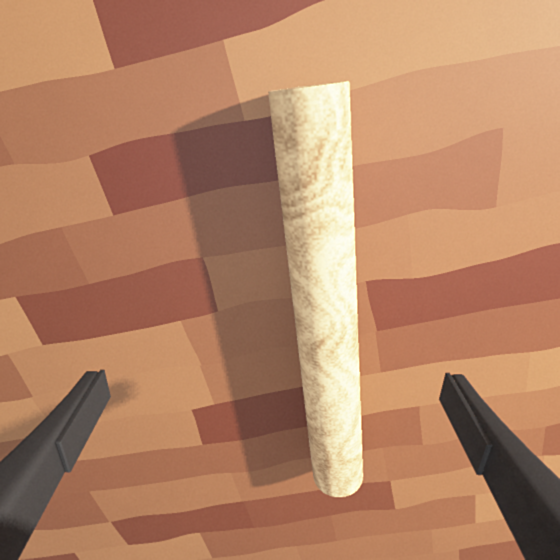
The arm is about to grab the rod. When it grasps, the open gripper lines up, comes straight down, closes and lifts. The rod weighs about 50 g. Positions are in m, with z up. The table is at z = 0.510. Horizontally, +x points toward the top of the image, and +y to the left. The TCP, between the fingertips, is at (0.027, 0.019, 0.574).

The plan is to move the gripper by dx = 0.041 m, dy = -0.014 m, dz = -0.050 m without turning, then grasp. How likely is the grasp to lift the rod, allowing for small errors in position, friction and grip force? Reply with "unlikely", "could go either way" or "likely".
could go either way
